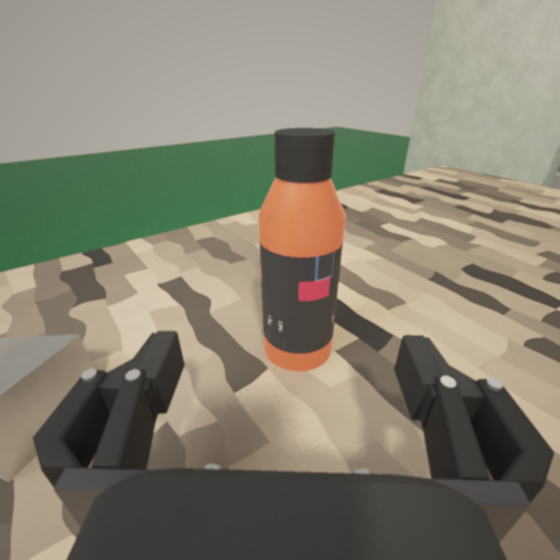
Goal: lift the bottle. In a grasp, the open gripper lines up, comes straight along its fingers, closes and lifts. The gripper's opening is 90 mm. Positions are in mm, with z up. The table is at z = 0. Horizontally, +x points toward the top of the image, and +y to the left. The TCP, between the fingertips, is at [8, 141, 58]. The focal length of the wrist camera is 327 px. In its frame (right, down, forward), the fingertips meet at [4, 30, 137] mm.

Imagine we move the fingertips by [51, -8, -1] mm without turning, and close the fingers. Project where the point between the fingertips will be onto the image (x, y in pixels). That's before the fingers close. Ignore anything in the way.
[301, 286]

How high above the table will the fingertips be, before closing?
57 mm

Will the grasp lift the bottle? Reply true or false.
false

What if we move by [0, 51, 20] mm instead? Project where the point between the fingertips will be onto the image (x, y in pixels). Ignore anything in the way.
[156, 313]

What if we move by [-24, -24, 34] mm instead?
[372, 323]

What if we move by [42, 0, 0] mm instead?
[286, 293]

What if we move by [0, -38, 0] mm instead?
[380, 350]

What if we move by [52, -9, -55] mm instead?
[300, 356]

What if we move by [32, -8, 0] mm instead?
[302, 305]

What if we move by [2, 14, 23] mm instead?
[252, 302]
